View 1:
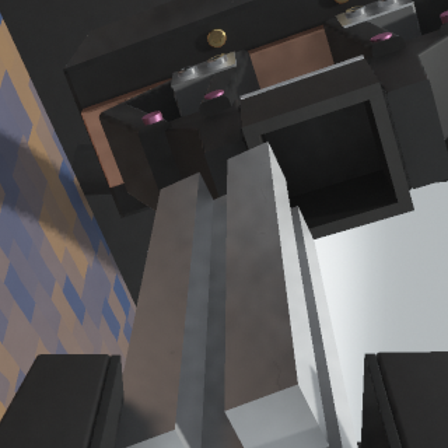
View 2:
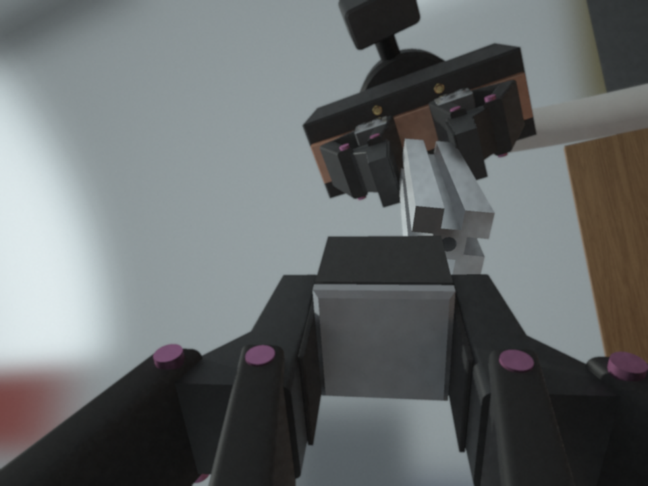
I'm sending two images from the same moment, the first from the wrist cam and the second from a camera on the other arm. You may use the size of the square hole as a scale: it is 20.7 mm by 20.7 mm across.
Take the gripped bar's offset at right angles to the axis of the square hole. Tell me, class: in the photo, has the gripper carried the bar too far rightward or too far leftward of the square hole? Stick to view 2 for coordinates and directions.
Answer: It has carried it too far rightward.

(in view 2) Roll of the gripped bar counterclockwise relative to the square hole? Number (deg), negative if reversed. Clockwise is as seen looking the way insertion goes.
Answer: +7

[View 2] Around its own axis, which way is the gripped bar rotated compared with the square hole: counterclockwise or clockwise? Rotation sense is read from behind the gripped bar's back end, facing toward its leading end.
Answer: counterclockwise

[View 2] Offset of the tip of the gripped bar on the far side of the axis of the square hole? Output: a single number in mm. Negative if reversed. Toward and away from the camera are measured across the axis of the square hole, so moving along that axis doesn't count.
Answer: -0.4

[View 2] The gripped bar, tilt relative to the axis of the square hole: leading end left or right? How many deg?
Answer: 0 degrees

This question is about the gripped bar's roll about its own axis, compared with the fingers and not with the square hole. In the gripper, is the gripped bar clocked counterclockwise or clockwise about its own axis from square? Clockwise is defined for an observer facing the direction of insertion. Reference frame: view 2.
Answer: counterclockwise

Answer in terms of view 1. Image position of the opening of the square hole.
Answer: (328, 169)

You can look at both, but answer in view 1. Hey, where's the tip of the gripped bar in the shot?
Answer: (237, 215)

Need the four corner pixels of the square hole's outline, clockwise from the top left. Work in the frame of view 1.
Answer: (258, 135), (369, 99), (398, 202), (290, 234)

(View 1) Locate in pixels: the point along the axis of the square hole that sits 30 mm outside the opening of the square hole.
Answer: (346, 228)

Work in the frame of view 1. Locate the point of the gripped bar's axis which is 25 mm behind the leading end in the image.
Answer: (238, 275)

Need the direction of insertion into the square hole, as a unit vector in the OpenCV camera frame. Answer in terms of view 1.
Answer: [0.11, -0.40, 0.91]

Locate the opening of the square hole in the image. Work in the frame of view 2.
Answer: (383, 284)

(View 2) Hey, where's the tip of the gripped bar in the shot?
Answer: (448, 244)

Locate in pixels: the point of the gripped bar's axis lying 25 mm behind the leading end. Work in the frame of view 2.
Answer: (438, 210)

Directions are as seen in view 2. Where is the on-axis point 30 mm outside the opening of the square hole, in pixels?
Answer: (384, 233)

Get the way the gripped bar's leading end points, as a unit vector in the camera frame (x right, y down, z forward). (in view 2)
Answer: [-0.12, 0.42, -0.90]

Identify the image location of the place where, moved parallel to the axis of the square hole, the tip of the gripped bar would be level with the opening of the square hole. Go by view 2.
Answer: (457, 275)

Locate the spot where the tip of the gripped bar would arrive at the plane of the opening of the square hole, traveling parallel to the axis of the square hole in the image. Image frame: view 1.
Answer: (237, 184)
